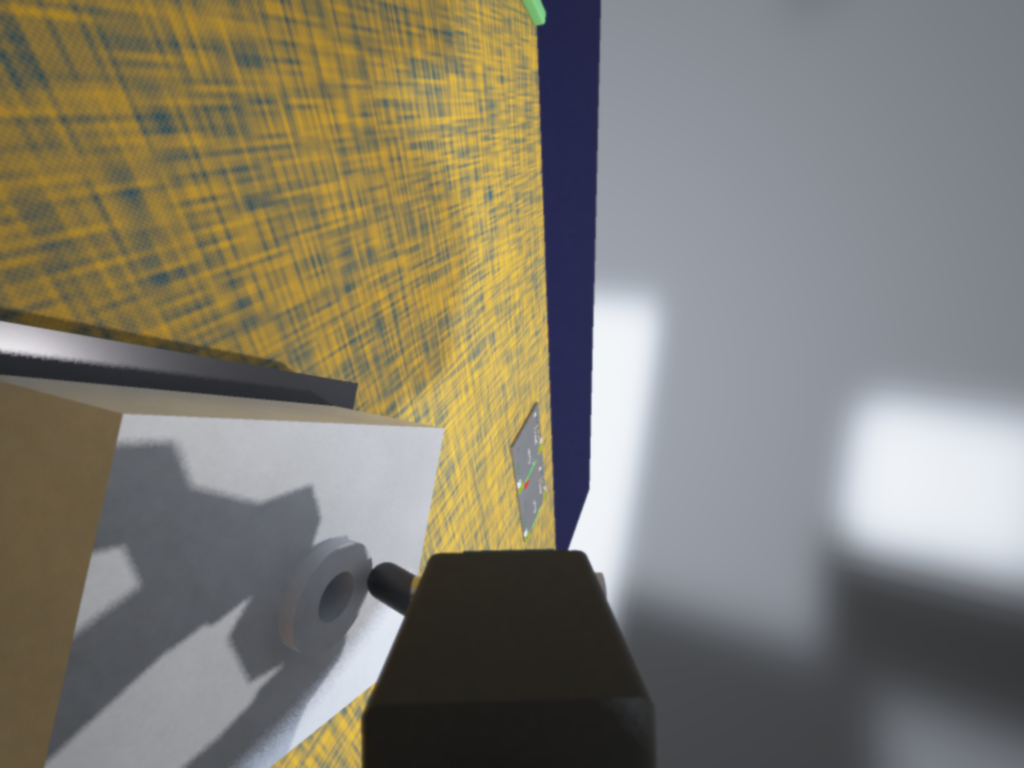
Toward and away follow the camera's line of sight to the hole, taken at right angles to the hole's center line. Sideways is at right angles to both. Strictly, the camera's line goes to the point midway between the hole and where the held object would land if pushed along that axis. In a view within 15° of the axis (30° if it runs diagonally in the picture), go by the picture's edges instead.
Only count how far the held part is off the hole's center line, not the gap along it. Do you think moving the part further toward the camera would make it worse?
No

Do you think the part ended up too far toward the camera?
No

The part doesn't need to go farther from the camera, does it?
No, it doesn't.

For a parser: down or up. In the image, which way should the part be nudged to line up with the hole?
down

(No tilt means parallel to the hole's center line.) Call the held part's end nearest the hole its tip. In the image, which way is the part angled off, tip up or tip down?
Tip up

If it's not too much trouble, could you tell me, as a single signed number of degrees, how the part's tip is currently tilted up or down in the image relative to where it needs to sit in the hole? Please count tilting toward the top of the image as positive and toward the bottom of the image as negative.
+8.3°

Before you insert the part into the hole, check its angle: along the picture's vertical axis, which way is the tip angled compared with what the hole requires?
Up
